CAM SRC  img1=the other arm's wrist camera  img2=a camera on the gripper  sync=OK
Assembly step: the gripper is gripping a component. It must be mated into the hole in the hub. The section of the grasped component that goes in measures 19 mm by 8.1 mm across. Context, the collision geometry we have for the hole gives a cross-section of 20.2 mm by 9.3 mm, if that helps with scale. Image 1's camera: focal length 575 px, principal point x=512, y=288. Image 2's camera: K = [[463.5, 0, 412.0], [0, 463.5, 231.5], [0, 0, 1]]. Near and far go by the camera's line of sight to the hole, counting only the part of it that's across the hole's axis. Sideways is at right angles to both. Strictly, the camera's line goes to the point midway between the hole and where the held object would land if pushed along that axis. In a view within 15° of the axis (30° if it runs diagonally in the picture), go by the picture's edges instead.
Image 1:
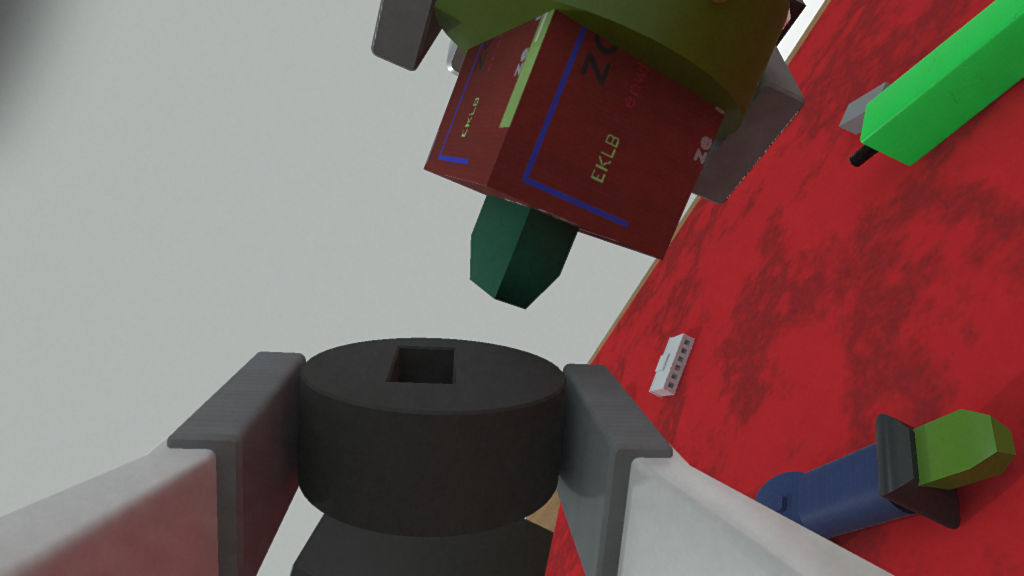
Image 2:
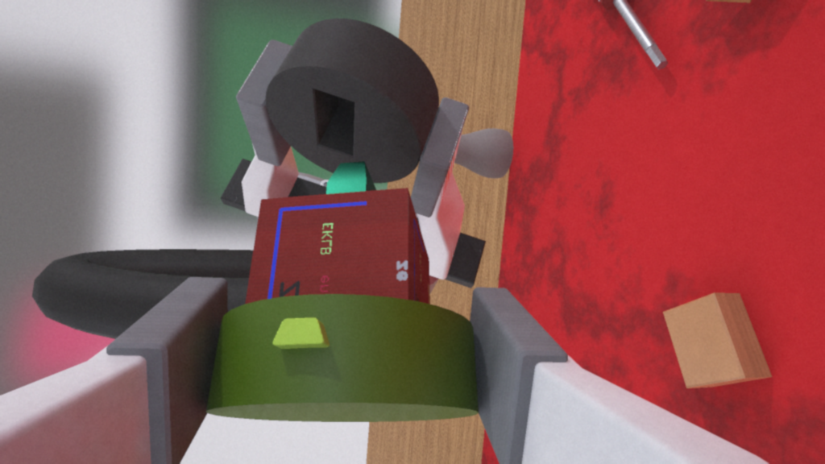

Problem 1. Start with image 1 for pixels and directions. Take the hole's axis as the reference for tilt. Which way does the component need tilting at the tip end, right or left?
Right
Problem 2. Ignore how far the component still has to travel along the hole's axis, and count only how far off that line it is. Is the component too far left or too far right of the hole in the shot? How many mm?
Right, 10.3 mm
